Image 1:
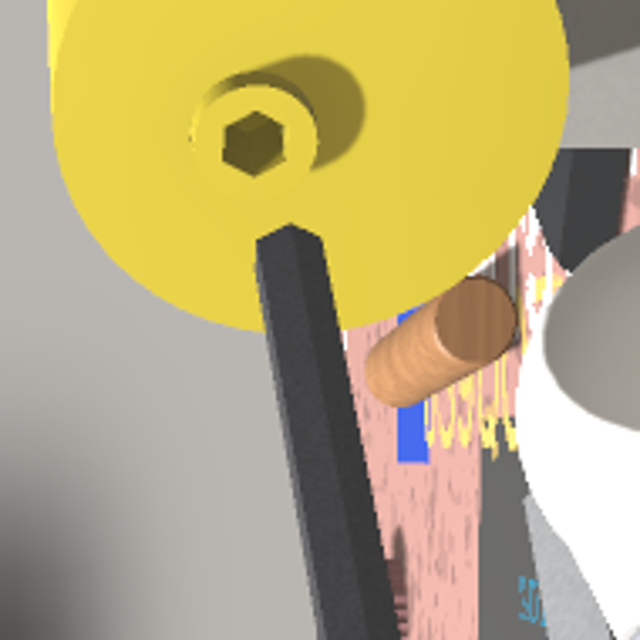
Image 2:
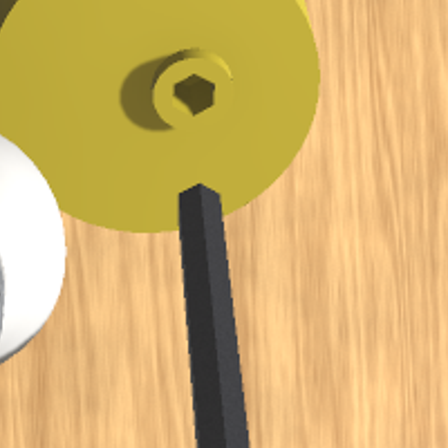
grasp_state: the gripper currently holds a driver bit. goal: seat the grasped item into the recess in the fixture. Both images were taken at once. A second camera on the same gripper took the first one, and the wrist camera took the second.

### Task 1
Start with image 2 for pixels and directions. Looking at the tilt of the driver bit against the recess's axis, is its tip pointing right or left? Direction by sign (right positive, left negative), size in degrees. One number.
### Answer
+1

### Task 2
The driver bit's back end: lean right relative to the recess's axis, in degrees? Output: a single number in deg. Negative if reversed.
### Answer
-1

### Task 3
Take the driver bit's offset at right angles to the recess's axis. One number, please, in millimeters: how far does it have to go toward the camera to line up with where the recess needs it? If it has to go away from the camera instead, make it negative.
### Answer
+2 mm

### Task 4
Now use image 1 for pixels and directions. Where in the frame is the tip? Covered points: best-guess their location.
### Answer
[287, 251]

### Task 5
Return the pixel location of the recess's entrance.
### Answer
[255, 144]

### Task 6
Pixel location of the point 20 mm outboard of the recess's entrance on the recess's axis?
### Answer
[273, 275]

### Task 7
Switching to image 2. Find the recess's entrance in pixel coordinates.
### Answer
[193, 95]

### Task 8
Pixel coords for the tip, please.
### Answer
[198, 203]

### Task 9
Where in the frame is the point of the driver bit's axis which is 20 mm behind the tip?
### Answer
[207, 290]

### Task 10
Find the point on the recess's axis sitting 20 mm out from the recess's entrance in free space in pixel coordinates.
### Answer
[206, 182]

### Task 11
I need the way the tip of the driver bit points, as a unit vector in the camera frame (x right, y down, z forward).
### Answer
[-0.04, -0.71, 0.70]

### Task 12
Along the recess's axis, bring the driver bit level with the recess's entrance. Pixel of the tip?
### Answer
[185, 112]

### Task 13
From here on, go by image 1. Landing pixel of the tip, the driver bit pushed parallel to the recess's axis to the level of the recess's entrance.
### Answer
[267, 116]

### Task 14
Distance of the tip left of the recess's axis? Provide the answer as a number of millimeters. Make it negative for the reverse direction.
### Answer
-1

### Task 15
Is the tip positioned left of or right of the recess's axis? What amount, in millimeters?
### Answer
1 mm right
